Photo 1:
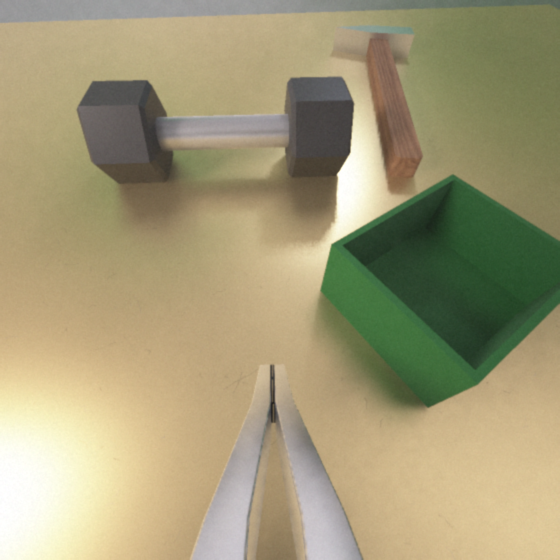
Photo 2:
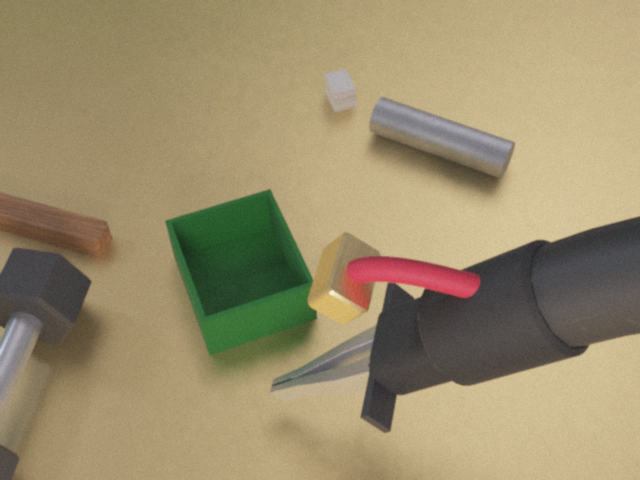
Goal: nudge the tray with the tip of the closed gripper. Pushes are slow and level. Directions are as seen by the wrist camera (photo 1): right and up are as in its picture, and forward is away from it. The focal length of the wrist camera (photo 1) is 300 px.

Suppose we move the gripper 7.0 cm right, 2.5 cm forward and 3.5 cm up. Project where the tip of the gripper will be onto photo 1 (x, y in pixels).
[404, 298]

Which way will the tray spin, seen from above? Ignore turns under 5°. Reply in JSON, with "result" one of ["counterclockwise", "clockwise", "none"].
{"result": "none"}

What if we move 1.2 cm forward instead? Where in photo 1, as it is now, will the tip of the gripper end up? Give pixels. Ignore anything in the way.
[273, 372]

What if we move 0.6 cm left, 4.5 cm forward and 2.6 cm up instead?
[263, 311]

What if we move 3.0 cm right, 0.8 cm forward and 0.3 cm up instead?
[336, 368]
